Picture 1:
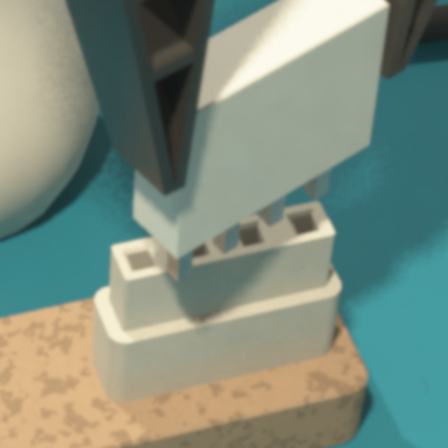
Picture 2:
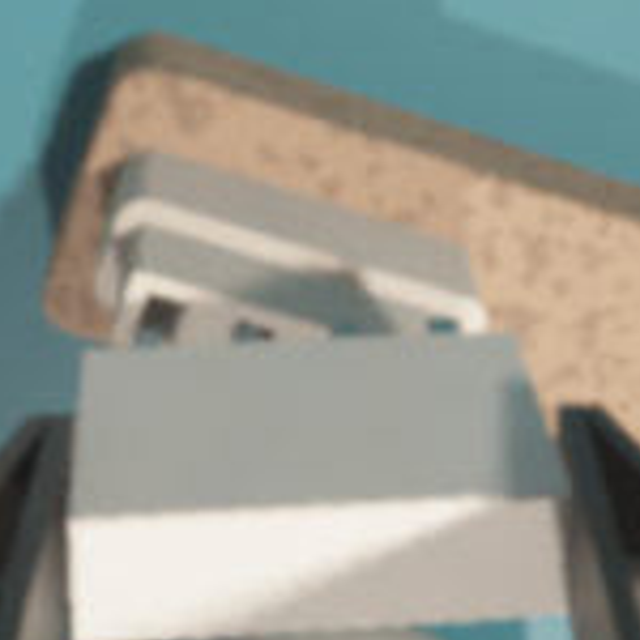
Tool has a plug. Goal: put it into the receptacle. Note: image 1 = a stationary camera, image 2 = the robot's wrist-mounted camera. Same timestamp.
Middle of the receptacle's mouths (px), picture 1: (223, 240)
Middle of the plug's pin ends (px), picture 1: (248, 231)
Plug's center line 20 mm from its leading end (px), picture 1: (257, 129)
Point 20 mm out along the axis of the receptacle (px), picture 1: (234, 137)
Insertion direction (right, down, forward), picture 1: [0.00, 0.65, 0.76]
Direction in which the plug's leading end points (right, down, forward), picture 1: [0.02, 0.63, 0.78]
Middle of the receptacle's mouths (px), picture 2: (295, 357)
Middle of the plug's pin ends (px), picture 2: (295, 337)
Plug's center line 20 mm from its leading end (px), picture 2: (310, 454)
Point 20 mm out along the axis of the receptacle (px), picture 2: (301, 475)
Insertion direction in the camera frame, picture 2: [-0.10, -0.23, 0.97]
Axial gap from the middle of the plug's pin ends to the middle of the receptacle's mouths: 5.6 mm
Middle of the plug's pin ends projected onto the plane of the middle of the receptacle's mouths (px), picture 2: (293, 309)
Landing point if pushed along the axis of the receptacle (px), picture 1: (244, 259)

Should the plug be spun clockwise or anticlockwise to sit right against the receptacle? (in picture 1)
clockwise

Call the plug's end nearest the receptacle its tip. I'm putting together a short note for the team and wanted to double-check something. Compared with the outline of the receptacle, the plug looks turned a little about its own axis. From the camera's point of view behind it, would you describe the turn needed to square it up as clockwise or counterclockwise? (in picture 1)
Clockwise

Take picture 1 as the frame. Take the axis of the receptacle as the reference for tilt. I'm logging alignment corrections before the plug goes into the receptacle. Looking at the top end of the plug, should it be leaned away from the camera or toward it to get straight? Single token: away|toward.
away

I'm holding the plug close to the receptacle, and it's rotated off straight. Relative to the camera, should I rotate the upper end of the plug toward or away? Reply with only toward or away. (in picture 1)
away

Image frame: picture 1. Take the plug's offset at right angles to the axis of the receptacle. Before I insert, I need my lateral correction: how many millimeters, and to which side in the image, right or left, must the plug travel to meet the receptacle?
3.2 mm, left

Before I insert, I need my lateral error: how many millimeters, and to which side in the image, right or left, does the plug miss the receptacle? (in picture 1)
3.2 mm, right

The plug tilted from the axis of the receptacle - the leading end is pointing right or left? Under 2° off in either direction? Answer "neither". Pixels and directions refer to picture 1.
neither

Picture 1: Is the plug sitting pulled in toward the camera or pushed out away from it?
Pulled in toward the camera, 3.1 mm.

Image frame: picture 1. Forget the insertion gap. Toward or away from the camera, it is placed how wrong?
Too much toward the camera
